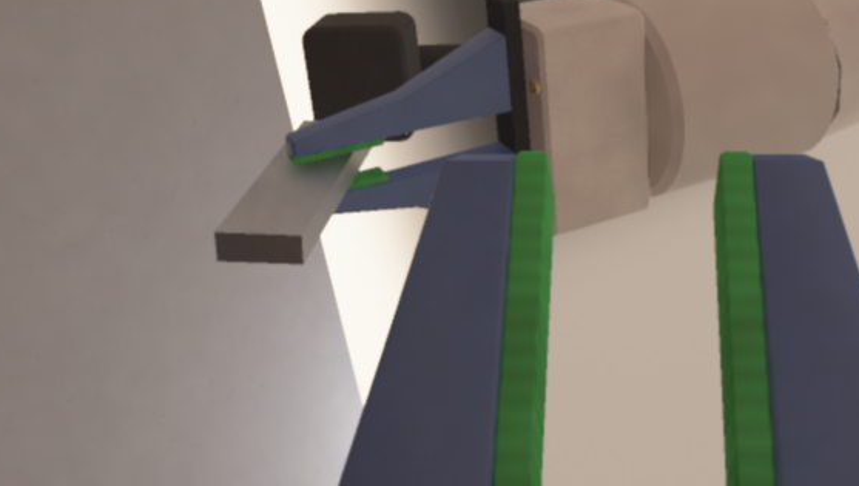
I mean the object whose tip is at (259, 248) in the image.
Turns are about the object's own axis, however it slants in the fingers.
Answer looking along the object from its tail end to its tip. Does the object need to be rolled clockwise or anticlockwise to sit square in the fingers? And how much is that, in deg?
5° clockwise
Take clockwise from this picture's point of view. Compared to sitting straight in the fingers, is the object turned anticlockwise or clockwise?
Clockwise
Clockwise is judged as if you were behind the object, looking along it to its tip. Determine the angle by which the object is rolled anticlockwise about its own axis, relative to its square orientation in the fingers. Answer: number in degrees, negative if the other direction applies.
5
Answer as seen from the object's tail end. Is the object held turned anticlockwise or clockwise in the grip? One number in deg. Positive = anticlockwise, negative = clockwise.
5
